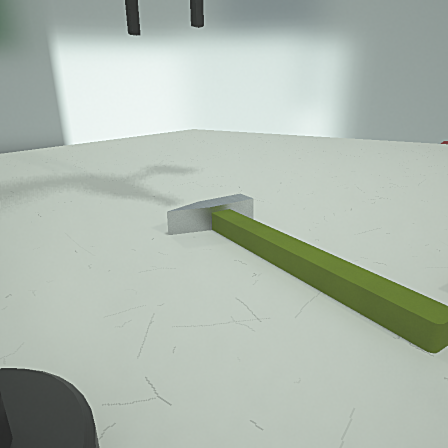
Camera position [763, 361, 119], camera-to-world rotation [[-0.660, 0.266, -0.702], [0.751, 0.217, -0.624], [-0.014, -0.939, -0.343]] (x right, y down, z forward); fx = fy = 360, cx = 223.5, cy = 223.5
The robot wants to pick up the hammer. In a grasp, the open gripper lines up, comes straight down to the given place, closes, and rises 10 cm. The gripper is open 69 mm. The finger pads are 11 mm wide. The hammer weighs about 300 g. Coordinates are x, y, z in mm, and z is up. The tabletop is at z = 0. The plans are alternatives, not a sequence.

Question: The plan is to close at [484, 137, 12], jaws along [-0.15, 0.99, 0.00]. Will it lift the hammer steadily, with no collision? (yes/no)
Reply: no

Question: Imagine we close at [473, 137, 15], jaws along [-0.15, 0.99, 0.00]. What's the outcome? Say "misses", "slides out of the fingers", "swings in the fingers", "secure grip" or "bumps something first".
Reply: misses

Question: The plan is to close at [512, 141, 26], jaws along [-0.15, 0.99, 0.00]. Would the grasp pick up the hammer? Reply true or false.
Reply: false

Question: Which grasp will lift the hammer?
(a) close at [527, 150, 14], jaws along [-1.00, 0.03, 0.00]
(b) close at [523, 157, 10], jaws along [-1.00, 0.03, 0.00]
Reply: (b)

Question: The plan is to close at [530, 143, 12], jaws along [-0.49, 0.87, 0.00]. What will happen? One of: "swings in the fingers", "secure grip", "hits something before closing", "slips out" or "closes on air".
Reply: secure grip
